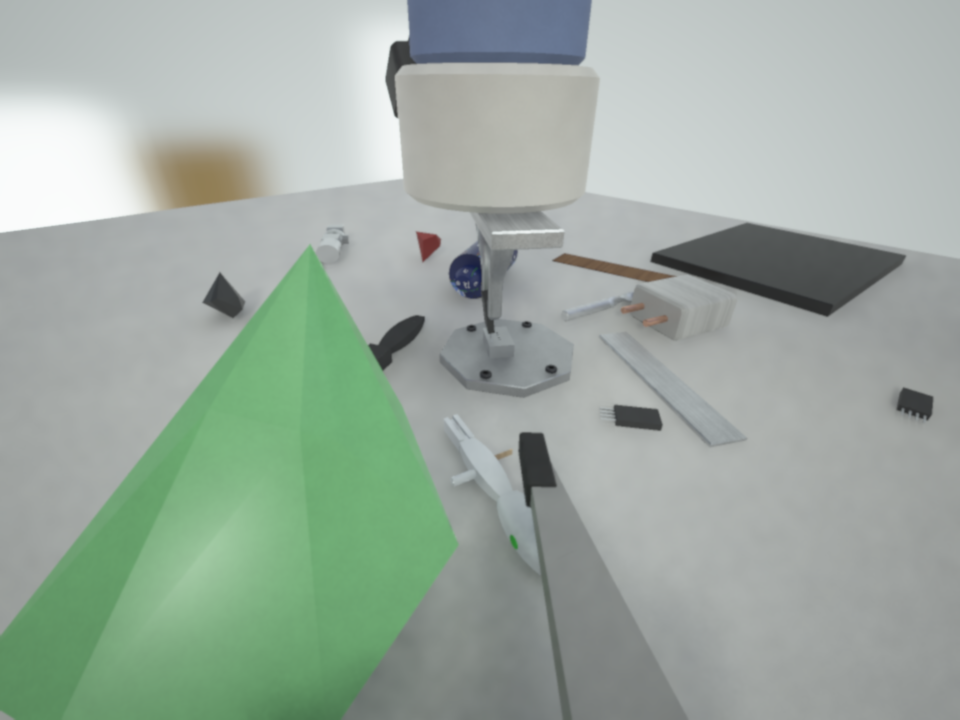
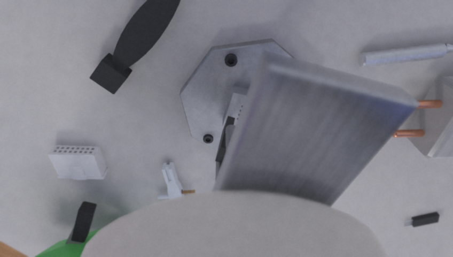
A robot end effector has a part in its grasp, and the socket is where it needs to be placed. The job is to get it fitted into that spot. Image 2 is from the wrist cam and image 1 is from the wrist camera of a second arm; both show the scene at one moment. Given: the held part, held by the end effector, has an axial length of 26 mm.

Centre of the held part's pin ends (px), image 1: x=490, y=336
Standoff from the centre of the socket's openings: 1.2 mm
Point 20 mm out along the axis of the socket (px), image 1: x=499, y=301

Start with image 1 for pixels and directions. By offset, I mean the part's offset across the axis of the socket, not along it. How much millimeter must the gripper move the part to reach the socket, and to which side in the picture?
4.0 mm to the right

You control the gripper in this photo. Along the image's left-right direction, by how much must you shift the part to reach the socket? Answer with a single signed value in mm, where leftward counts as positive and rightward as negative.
-4.0 mm
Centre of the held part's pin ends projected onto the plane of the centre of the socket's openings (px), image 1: x=490, y=338
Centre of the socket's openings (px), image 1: x=498, y=336
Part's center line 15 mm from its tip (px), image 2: x=225, y=137
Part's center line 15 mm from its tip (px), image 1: x=488, y=313
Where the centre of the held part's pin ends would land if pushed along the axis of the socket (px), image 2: x=230, y=114
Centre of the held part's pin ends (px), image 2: x=230, y=115
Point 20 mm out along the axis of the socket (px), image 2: x=242, y=138

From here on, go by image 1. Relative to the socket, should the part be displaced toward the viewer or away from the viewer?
Away from the viewer

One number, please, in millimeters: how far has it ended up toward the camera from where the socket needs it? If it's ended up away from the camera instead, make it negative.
+3.0 mm
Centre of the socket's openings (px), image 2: x=240, y=113

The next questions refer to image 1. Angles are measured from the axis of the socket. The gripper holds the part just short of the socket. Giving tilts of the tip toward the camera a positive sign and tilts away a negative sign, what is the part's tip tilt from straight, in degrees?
-11.5°

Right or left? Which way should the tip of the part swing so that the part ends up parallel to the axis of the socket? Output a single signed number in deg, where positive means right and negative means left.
-5.6

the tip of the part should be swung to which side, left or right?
left
